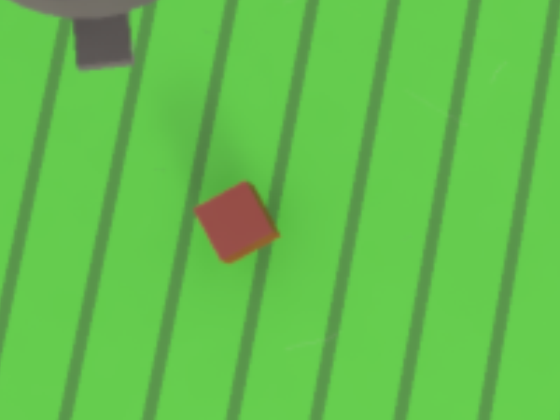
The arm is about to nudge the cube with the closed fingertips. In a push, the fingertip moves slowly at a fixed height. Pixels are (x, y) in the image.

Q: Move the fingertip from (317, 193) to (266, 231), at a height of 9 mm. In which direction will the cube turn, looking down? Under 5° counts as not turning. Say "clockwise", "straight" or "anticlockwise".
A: clockwise
